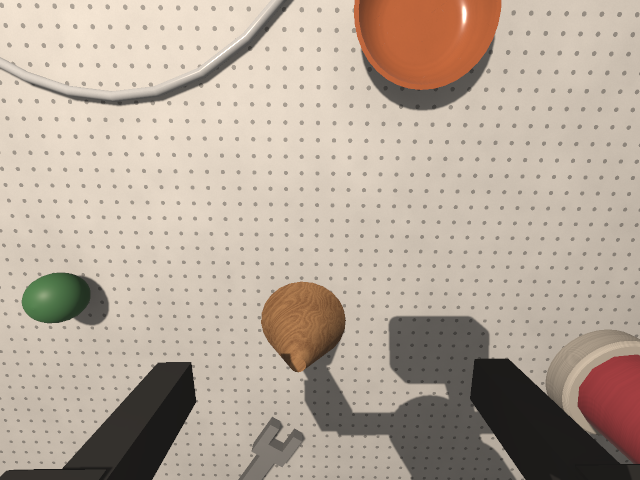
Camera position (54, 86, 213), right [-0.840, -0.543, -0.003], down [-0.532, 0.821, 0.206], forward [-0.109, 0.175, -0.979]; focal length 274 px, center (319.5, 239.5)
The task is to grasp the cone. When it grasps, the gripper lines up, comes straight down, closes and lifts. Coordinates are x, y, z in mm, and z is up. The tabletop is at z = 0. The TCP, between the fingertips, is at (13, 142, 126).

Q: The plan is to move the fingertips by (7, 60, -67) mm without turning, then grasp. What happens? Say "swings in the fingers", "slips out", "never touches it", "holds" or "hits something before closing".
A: never touches it

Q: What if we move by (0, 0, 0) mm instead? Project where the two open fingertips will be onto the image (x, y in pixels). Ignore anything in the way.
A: (195, 379) and (468, 376)

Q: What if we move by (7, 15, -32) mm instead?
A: (198, 347) and (402, 345)
